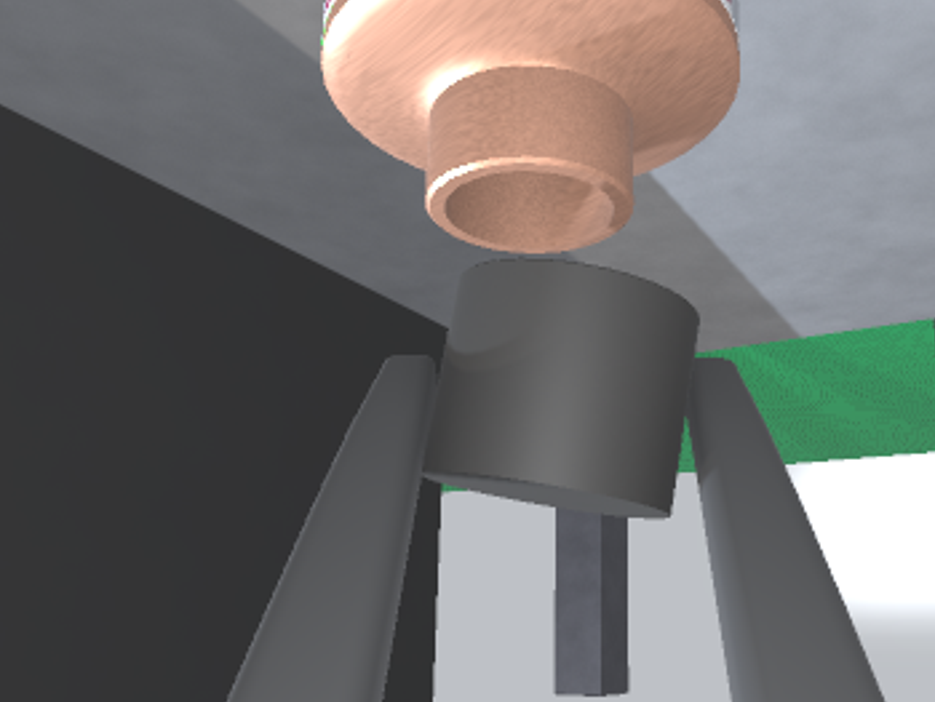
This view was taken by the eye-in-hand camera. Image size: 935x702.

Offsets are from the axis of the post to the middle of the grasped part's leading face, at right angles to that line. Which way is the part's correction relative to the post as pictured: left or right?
Left
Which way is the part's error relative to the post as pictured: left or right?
Right
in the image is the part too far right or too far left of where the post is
too far right
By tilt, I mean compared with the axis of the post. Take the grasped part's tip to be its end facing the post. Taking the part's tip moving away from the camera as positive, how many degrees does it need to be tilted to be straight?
4°
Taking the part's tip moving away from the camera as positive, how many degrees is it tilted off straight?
-4°
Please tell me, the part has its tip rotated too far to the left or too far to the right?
Too far to the right.
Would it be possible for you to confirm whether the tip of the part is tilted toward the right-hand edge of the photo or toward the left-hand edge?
It is tilted toward the right-hand edge.
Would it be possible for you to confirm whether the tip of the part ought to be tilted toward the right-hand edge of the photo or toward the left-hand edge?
It ought to be tilted toward the left-hand edge.
